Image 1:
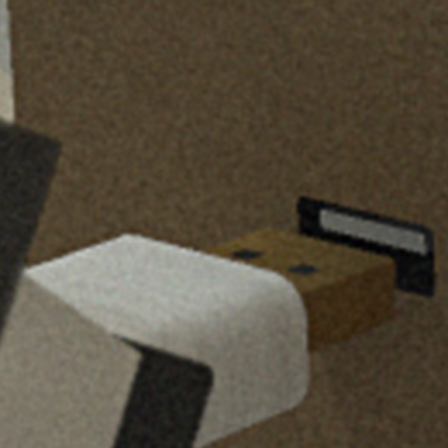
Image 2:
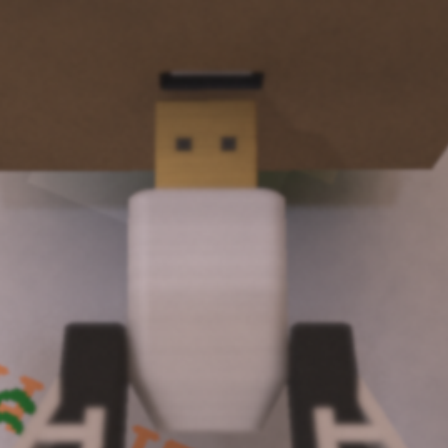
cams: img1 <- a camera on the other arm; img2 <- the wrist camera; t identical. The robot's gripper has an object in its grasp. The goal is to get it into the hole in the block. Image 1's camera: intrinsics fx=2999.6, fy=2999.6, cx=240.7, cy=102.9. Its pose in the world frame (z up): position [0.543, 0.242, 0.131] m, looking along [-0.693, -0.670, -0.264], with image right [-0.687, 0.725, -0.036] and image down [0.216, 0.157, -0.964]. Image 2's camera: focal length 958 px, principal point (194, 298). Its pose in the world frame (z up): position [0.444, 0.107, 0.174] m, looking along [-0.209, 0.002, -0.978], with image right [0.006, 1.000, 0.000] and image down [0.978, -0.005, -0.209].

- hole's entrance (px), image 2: (211, 81)
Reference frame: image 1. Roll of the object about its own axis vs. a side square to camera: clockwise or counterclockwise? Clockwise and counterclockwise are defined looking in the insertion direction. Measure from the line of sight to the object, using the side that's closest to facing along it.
clockwise
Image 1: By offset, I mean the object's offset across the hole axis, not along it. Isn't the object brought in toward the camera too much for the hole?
No
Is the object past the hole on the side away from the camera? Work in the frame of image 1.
Yes
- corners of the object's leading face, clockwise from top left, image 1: (267, 225), (396, 258), (398, 320), (269, 285)
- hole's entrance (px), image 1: (364, 246)
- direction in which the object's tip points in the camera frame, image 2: [-0.01, -0.98, 0.21]
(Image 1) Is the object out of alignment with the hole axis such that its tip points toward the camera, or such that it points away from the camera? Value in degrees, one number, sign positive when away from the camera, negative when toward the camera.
0
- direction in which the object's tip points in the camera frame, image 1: [0.69, -0.22, 0.69]
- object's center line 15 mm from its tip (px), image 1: (180, 330)
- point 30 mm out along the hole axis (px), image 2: (213, 324)
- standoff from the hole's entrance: 2.7 mm
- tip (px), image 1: (331, 272)
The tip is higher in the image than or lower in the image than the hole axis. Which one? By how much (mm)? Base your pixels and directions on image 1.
lower, 0.9 mm
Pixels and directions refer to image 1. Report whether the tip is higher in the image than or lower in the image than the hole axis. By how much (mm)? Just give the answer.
lower, 0.9 mm
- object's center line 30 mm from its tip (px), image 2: (207, 349)
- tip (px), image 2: (205, 106)
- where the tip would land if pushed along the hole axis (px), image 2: (205, 85)
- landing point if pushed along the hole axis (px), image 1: (357, 262)
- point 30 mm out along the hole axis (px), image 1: (50, 364)
